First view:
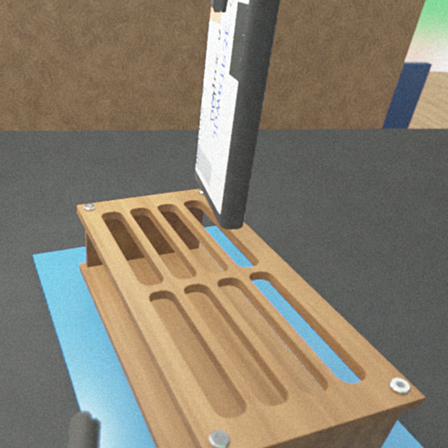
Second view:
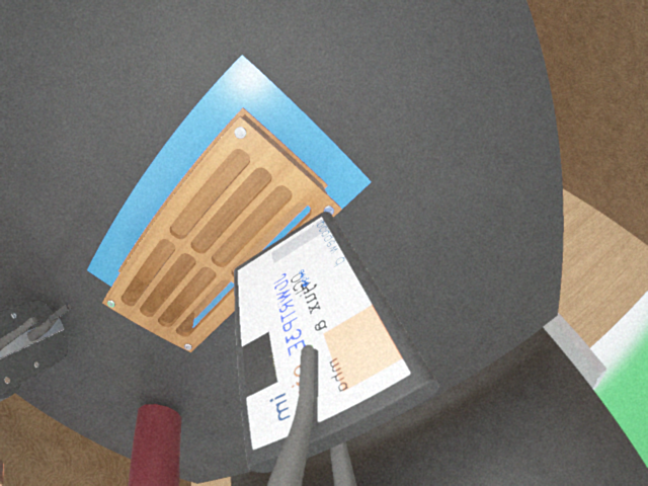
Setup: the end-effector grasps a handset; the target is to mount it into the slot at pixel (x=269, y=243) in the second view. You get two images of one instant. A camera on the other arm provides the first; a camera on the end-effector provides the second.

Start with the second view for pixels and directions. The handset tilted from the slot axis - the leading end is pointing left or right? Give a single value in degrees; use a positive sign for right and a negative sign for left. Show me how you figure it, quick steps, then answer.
Leading end at (282, 246)
50 mm back along its center line: (299, 308)
If it were straight, that would be at (294, 311)
The difference has a component of 5.4 px right
At about 2.47 px/mm, that's 5.4 / 2.47 = 2.2 mm
Its back end leans asin(2.2 / 50) = 3° that way, so its leading end points left
Answer: -3
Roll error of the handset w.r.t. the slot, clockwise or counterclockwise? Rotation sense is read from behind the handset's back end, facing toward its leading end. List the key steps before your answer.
Across its leading end, its midline runs from (237, 276) to (331, 215)
Matched to the slot, that would run from (246, 283) to (323, 206)
So it's rolled about 14° clockwise
Answer: Clockwise
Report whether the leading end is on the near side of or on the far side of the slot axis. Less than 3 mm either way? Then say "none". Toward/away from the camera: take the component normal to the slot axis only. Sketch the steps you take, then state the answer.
The second view: leading end at (282, 246), slot at (269, 243)
The first view: leading end at (216, 199), slot at (217, 230)
Let g be the gap along the axis, d the offset away from the second view's camera, and s the offset to the right in the second view
s ≈ 7.1 mm
In the second view it looks 2.5 mm out along the axis: 0.52 g + 0.85 d - 0.03 s = 2.5
In the first view it looks 14.3 mm out along the axis: 0.86 g - 0.08 d + 0.5 s = 14.3
Solving: g = 12.1 mm, d = -4.2 mm
Answer: Near side
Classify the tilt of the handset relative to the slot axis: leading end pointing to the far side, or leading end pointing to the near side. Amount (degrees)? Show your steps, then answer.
Leading end at (282, 246)
50 mm back along its center line: (299, 308)
If it were straight, that would be at (294, 311)
The difference has a component of 2.6 px to the near side
At about 1.78 px/mm, that's 2.6 / 1.78 = 1.5 mm
Its back end leans asin(1.5 / 50) = 2° that way, so its leading end points to the far side
Answer: Far side, 2°
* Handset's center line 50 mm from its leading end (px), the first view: (230, 89)
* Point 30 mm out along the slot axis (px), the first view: (227, 171)
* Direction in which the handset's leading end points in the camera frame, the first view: [-0.01, 0.83, 0.55]
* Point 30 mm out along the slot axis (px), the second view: (272, 275)
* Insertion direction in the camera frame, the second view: [-0.20, -0.51, 0.83]
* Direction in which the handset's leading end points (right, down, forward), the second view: [-0.24, -0.48, 0.84]
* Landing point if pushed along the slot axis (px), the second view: (280, 235)
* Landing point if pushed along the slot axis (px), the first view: (212, 221)
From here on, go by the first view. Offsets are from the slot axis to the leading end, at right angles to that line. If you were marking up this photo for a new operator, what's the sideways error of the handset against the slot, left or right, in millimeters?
Left, 3.0 mm
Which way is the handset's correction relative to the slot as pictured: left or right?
Right
